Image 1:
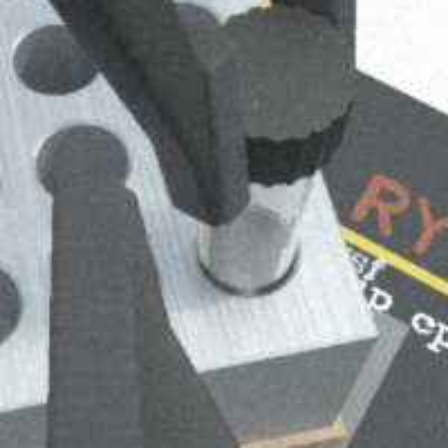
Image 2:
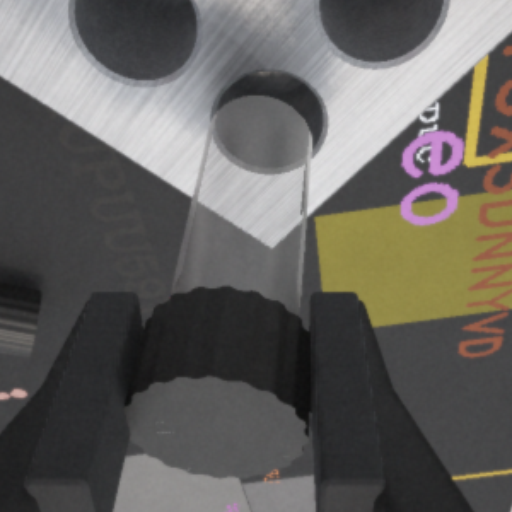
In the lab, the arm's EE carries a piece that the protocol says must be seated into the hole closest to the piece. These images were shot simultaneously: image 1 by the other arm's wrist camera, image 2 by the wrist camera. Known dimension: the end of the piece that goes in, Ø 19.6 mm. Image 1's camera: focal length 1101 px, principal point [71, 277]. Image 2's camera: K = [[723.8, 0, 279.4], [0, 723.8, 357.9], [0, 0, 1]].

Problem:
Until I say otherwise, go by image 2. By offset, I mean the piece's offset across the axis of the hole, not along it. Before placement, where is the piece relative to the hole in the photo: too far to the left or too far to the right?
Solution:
It's too far to the left.
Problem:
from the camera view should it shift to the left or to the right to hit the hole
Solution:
to the right
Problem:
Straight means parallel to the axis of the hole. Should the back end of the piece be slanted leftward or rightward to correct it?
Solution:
It should be slanted rightward.
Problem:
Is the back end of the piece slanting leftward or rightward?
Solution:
It slants leftward.
